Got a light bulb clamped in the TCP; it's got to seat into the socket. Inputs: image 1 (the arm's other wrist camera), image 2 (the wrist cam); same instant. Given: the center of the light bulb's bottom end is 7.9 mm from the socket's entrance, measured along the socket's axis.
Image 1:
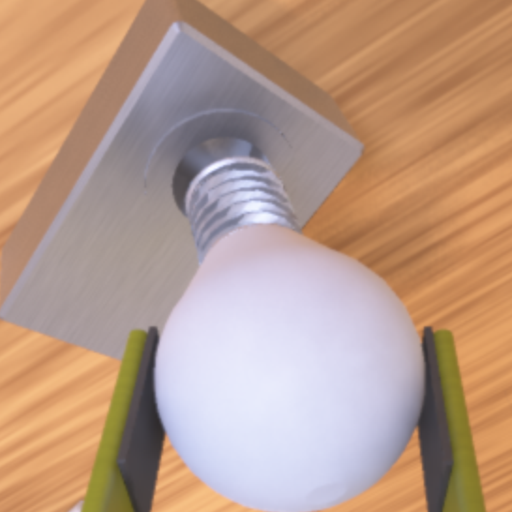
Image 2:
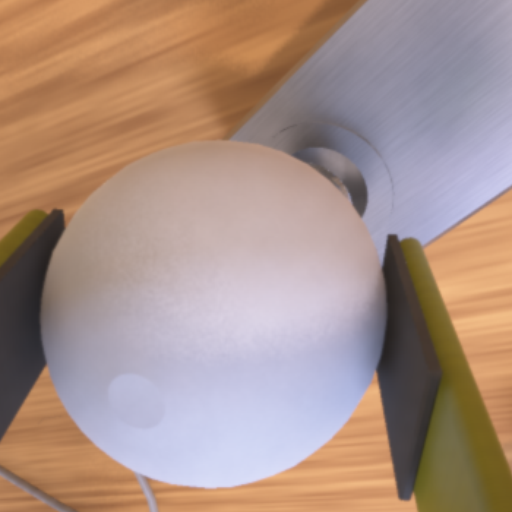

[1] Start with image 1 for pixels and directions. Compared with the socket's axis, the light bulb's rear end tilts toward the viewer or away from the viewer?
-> away
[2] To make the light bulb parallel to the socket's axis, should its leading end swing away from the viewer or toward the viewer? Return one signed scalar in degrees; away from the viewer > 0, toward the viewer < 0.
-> 8
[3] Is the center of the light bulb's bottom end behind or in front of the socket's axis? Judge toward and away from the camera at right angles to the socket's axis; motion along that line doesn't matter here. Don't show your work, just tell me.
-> in front
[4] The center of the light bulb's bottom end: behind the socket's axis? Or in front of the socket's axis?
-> in front
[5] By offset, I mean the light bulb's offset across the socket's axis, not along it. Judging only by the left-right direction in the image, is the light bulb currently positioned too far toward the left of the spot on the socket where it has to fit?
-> No
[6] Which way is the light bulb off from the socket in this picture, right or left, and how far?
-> Right, 1.9 mm
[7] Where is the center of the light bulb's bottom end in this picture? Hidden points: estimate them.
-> (234, 196)
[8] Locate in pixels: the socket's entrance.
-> (223, 185)
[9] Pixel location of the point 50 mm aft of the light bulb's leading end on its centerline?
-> (280, 346)
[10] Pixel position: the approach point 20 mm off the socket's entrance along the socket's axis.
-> (238, 227)
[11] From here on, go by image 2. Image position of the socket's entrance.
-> (319, 193)
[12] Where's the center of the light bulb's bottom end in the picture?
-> (306, 208)
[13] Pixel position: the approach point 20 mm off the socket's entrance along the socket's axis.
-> (300, 225)
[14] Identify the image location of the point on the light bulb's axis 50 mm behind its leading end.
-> (239, 284)
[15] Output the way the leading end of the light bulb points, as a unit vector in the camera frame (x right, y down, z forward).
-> [0.24, -0.27, 0.93]
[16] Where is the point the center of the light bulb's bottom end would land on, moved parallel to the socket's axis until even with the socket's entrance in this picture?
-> (313, 196)
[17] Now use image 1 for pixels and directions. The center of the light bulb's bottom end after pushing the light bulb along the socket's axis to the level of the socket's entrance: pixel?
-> (229, 180)
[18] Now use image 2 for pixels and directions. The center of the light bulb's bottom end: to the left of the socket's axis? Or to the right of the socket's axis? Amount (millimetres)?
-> left, 1.7 mm
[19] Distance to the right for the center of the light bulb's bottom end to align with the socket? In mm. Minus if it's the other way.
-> 1.7
